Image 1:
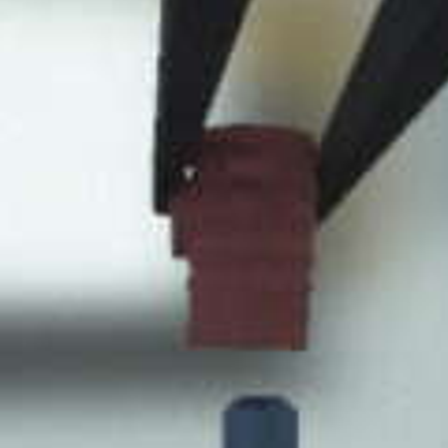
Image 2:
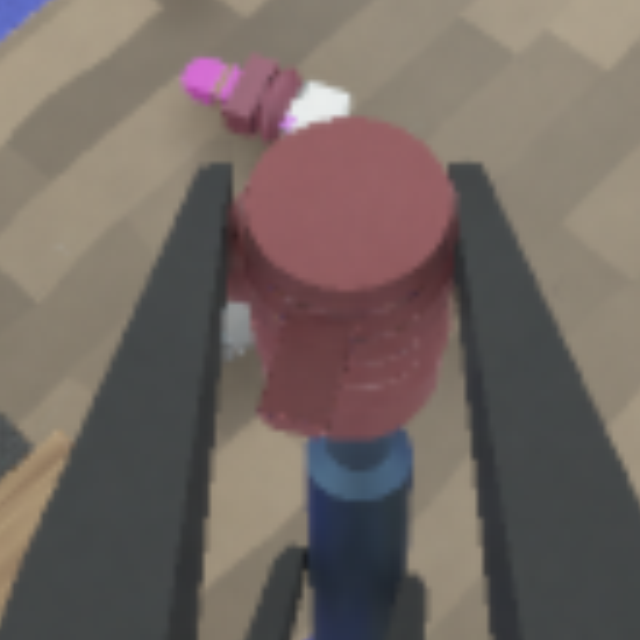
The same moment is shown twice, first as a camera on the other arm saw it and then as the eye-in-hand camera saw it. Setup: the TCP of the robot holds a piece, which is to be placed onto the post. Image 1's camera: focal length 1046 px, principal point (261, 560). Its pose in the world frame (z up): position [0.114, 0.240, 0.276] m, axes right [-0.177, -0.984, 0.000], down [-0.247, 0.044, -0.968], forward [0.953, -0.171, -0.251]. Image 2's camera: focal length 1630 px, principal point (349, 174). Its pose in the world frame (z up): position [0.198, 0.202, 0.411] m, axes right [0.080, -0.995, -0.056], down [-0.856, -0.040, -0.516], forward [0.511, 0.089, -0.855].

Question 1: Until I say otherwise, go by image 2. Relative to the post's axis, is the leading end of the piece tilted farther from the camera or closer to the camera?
Farther

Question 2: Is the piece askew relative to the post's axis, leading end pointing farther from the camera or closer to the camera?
Farther

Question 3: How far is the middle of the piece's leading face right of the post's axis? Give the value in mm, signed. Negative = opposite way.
-1

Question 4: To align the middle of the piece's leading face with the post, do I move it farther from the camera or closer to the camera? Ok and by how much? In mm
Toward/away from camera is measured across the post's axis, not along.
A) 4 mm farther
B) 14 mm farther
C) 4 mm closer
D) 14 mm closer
C

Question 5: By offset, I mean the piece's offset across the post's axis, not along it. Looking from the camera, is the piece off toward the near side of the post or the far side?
Far side
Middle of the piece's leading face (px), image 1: (247, 348)
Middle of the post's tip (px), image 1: (260, 398)
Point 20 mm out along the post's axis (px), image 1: (260, 252)
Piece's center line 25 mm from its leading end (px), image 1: (253, 163)
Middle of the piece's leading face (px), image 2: (351, 359)
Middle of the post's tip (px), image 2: (359, 442)
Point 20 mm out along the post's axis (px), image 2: (359, 315)
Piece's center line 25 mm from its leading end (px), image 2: (348, 221)
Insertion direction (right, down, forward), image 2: [0.00, 0.68, 0.73]
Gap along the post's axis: 8 mm
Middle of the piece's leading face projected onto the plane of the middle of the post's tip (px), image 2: (351, 404)
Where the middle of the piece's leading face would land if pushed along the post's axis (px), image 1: (247, 401)

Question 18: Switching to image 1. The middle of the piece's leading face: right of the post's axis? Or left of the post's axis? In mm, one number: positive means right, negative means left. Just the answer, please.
-2

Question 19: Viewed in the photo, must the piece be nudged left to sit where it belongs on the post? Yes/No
No
